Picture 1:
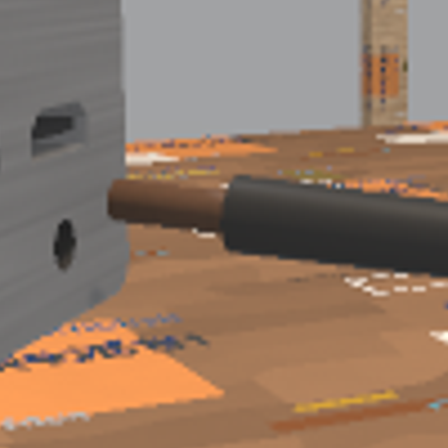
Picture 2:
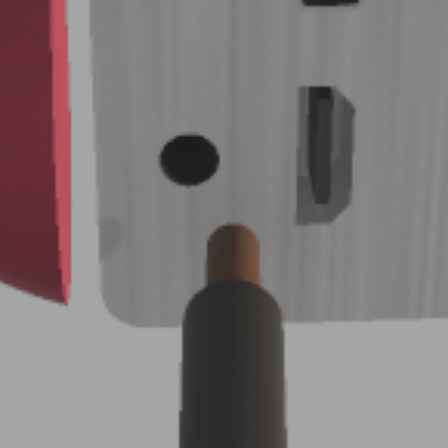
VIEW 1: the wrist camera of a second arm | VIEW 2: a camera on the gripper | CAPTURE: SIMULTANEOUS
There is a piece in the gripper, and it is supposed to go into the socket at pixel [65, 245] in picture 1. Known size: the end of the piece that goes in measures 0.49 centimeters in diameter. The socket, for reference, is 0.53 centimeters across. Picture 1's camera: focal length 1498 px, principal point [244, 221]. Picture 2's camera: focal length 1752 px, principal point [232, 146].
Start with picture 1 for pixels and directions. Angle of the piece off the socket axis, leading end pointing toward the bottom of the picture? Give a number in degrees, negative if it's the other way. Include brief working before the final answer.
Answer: Leading end at [116, 199]
30 mm back along its center line: [373, 230]
If it were straight, that would be at [381, 208]
The difference has a component of 22.0 px toward the bottom of the picture
At about 9.57 px/mm, that's 22.0 / 9.57 = 2.3 mm
Its tail end leans asin(2.3 / 30) = 4° that way, so its leading end points toward the top of the picture
Final answer: -4

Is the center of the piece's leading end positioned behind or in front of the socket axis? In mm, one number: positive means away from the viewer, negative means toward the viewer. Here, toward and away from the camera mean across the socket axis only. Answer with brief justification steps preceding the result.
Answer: Picture 1: leading end at [116, 199], socket at [65, 245]
Picture 2: leading end at [232, 246], socket at [189, 160]
Let g be the gap along the axis, d the offset away from picture 1's camera, and s the offset downward in picture 1
s ≈ -5.2 mm
In picture 1 it looks 5.4 mm out along the axis: 0.92 g + 0.4 d + 0.01 s = 5.4
In picture 2 it looks 8.2 mm out along the axis: 0.5 g + 0.84 d - 0.21 s = 8.2
Solving: g = 3.0 mm, d = 6.7 mm
Final answer: 6.7

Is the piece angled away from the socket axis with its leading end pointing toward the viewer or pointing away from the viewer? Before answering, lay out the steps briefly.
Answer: If it were straight, the piece would be seen about 68° from end-on
It's seen about 63° from end-on
Its tail end leans 68 - 63 = 5° toward the viewer, so its leading end points away from the viewer
Final answer: away
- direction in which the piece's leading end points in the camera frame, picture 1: [-0.92, -0.11, 0.37]
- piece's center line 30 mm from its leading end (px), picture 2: [232, 423]
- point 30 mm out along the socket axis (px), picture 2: [203, 354]
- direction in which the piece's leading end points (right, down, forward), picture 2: [0.00, -0.40, 0.92]
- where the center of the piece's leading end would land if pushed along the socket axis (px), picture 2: [231, 228]
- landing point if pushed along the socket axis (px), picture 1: [91, 198]

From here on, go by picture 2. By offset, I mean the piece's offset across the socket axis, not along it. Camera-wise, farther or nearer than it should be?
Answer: Farther

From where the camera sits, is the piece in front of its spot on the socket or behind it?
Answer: behind

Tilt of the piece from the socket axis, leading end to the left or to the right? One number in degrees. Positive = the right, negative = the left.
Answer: 3

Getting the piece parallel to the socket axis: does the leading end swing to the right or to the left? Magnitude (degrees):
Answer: left, 3°
